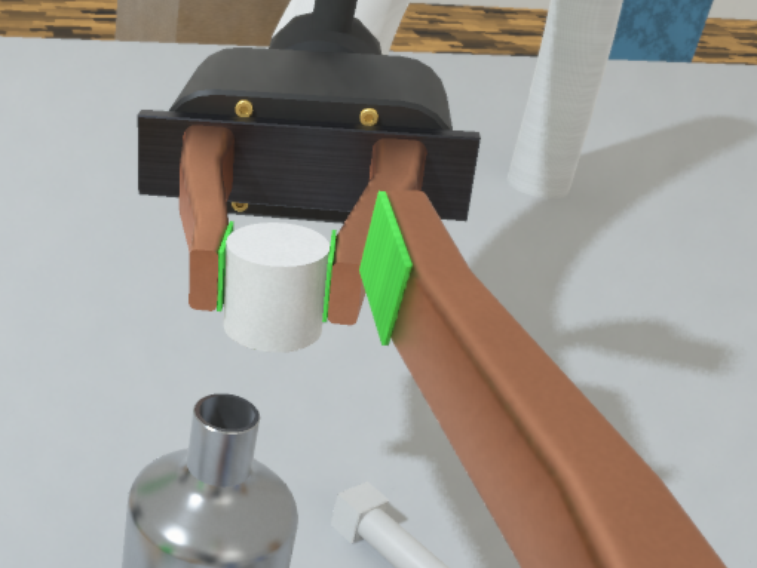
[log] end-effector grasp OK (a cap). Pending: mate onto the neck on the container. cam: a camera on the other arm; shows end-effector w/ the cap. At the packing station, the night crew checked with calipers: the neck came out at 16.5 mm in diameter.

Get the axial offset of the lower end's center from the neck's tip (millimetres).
30

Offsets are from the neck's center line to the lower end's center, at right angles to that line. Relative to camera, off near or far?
Near

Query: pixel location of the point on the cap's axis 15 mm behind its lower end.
(276, 267)

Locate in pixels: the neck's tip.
(226, 412)

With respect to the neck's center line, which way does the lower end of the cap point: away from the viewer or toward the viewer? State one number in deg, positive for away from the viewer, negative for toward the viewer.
0

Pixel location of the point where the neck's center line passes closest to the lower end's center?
(242, 307)

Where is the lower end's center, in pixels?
(272, 327)

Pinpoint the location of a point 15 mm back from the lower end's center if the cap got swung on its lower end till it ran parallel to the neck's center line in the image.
(282, 268)

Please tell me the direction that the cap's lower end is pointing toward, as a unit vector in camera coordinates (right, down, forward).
[-0.01, 0.88, 0.48]

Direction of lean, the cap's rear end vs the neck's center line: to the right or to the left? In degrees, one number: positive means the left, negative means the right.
5

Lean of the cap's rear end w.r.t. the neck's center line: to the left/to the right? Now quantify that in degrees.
5 degrees left

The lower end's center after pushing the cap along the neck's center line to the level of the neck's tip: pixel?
(254, 433)

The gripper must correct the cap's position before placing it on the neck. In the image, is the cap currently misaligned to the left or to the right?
To the right

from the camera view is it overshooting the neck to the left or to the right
to the right

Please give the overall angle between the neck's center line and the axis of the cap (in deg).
5
